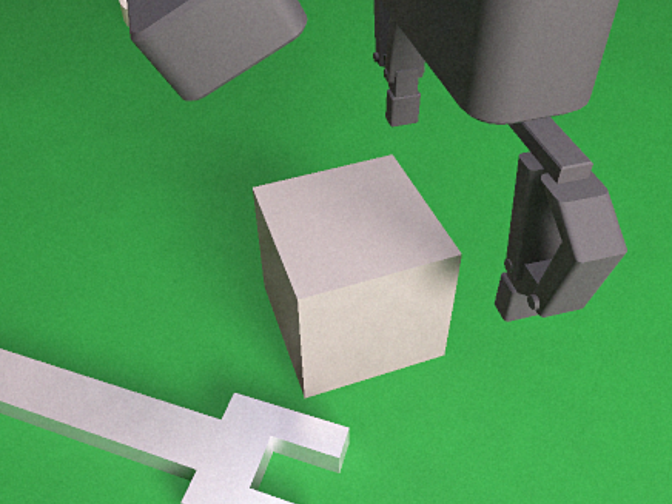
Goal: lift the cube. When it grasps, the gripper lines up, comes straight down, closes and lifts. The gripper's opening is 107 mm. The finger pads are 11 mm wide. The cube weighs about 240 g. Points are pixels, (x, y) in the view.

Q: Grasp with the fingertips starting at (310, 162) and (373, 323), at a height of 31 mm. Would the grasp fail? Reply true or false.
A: true
